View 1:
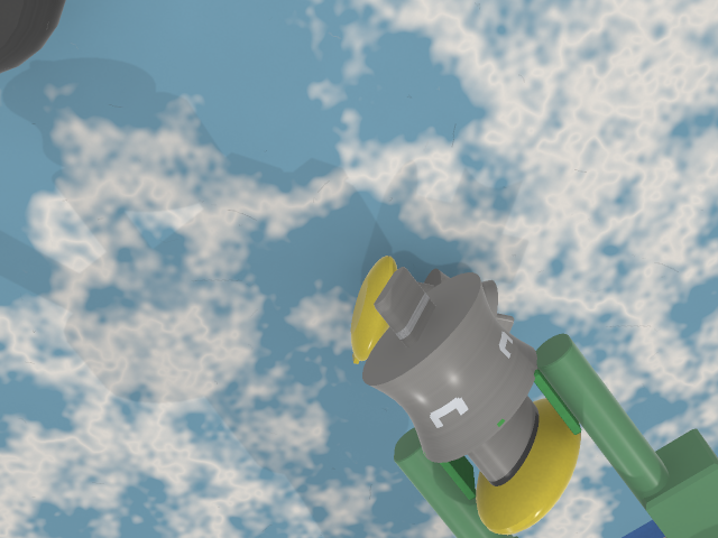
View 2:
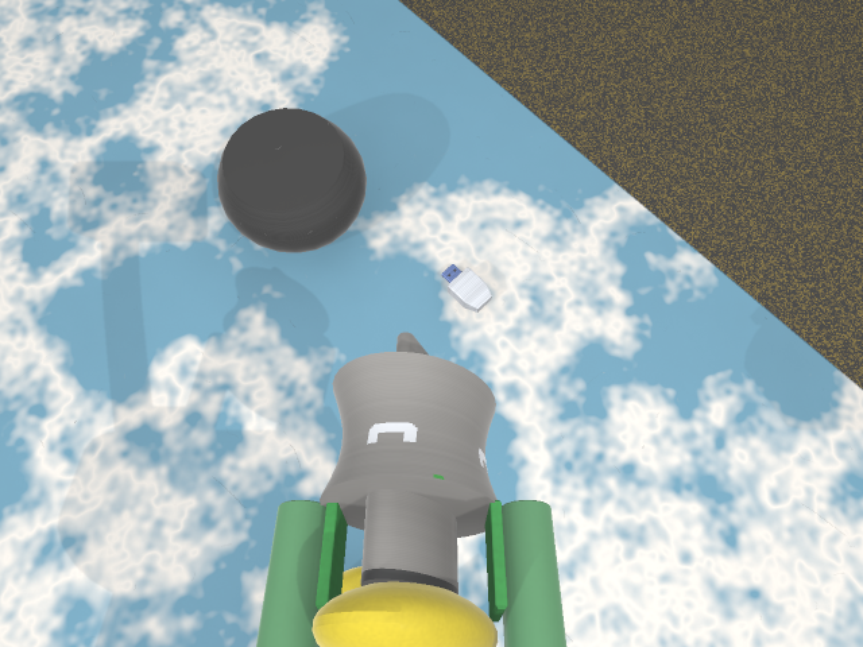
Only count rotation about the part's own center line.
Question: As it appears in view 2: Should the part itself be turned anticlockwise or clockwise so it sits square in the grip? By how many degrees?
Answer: clockwise, 21 degrees
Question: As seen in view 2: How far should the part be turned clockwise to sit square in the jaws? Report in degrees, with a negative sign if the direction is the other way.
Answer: 21
